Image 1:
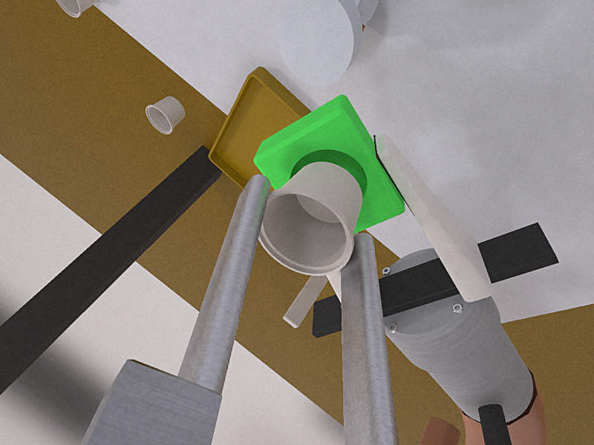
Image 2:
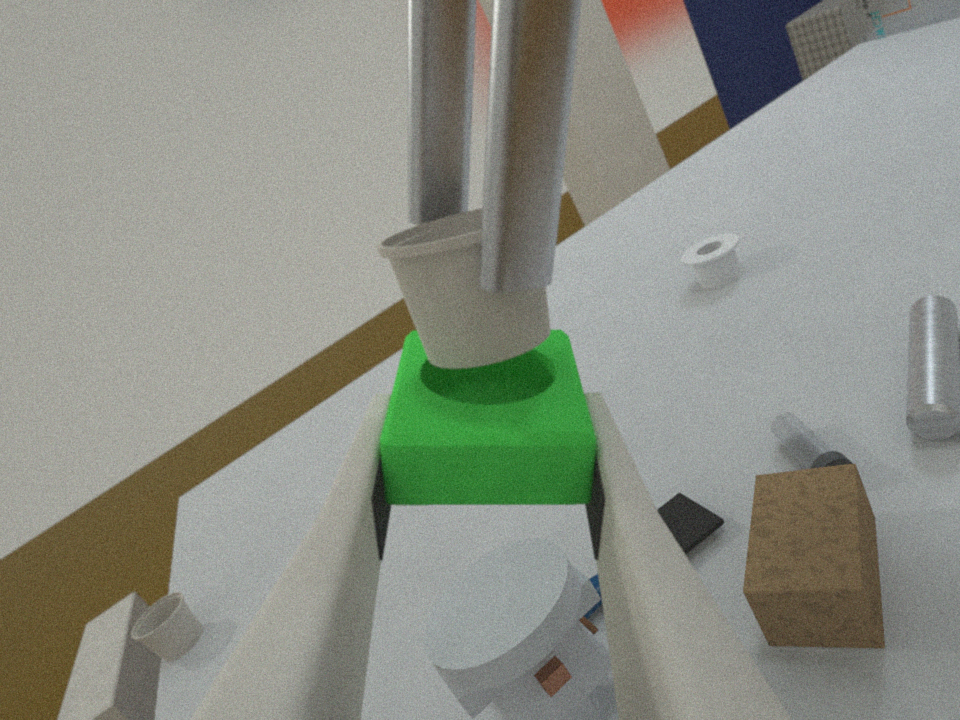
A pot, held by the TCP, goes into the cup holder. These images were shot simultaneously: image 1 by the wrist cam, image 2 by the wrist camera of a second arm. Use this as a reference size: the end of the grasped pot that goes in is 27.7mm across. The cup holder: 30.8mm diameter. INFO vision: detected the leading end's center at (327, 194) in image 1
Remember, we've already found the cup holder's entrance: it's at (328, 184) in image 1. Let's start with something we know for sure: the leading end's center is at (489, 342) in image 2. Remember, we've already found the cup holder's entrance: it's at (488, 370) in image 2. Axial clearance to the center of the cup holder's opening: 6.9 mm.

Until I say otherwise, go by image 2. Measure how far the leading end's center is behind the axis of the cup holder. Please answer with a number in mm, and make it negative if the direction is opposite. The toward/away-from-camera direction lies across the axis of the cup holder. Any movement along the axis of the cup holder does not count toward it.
0
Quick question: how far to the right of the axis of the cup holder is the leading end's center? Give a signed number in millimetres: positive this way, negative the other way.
0
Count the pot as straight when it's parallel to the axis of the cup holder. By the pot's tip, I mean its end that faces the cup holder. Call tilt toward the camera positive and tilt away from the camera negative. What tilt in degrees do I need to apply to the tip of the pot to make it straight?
-7°
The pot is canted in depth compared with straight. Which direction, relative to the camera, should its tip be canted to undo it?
Away from the camera
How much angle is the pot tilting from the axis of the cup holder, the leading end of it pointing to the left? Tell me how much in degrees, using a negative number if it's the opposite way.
-13
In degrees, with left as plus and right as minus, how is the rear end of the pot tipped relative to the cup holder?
+13°
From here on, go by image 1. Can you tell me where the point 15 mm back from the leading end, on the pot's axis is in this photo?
(313, 216)
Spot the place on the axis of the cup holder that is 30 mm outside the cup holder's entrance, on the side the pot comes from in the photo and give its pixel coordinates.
(321, 230)
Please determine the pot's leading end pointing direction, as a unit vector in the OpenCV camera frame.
[0.38, -0.58, 0.72]
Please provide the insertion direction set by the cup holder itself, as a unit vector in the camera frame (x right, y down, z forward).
[0.14, -0.59, 0.79]
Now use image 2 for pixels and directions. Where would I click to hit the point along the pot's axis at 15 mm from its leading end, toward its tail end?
(473, 278)
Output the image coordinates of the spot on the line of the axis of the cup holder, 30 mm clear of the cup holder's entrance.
(487, 241)
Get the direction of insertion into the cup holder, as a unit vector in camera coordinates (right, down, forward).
[0.01, 0.89, 0.45]
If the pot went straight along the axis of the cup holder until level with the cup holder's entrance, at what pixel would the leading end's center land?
(489, 370)
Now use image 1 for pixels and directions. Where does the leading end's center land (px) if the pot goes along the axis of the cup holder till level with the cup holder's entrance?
(328, 184)
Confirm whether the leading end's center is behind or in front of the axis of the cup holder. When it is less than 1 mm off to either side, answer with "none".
none
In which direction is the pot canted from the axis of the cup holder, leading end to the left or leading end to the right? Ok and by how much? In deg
15° right
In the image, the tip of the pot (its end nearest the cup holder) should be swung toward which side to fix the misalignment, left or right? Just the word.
left
